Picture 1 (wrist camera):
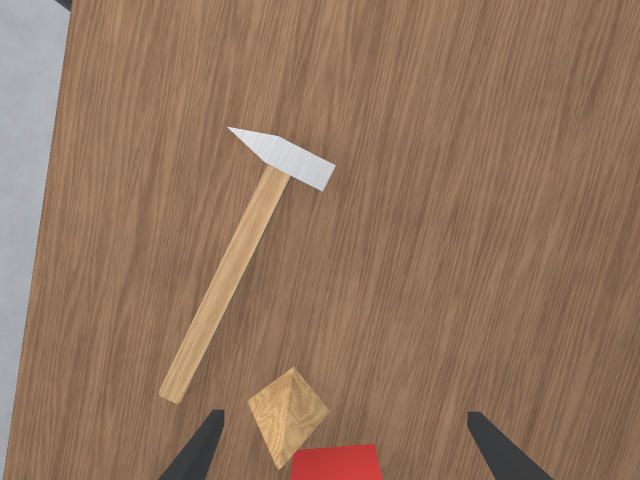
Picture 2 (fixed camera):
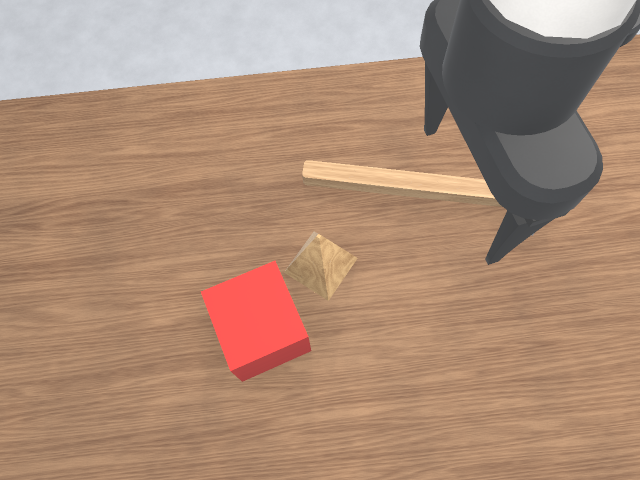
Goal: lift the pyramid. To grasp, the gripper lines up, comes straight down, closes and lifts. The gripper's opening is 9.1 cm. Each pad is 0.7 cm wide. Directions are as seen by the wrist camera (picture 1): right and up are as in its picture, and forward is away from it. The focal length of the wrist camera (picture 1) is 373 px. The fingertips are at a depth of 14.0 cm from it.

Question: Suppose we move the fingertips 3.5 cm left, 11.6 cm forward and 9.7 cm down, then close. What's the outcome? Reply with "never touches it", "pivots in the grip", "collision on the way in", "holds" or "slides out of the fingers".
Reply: never touches it

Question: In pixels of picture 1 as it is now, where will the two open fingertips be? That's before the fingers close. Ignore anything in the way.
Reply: (217, 477) and (349, 478)

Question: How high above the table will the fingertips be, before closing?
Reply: 4.7 cm
